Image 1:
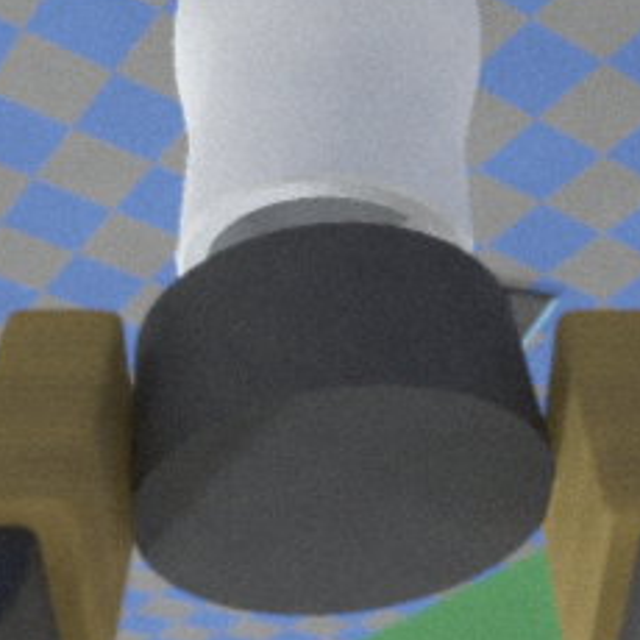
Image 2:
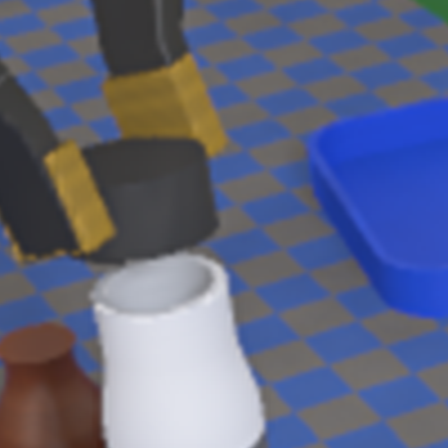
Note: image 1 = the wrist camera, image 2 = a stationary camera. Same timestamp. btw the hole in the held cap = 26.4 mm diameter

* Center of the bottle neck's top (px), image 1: x=325, y=275
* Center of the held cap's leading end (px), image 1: x=326, y=352
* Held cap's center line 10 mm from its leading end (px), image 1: x=340, y=461
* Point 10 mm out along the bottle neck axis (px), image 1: x=324, y=375
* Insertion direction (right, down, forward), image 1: [0.00, -0.76, 0.65]
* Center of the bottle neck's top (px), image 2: x=158, y=283
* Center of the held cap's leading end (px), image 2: x=139, y=236
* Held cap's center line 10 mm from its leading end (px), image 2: x=130, y=184
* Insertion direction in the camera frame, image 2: [0.08, 0.78, 0.62]
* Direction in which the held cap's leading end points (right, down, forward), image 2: [0.10, 0.86, 0.50]
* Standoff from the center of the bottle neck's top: 9.5 mm
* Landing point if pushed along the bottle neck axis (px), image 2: x=148, y=281
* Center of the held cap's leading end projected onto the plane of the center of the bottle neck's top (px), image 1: x=327, y=257

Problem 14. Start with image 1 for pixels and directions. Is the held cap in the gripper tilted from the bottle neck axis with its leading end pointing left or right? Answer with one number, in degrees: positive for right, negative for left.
-6.3

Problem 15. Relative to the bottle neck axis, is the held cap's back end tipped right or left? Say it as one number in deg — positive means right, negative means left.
6.3

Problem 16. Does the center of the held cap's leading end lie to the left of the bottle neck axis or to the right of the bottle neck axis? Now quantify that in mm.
0.1 mm right

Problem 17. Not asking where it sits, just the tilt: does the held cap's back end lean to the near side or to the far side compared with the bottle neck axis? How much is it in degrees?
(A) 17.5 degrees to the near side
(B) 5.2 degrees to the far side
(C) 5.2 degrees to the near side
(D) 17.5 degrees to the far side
C

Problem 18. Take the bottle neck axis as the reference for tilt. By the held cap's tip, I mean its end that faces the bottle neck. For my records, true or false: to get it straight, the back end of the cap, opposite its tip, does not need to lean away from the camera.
False

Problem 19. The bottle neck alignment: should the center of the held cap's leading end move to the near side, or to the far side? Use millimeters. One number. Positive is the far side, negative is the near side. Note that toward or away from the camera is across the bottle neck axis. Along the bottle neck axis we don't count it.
2.5

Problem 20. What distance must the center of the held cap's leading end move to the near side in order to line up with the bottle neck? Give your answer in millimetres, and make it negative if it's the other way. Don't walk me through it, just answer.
-2.5
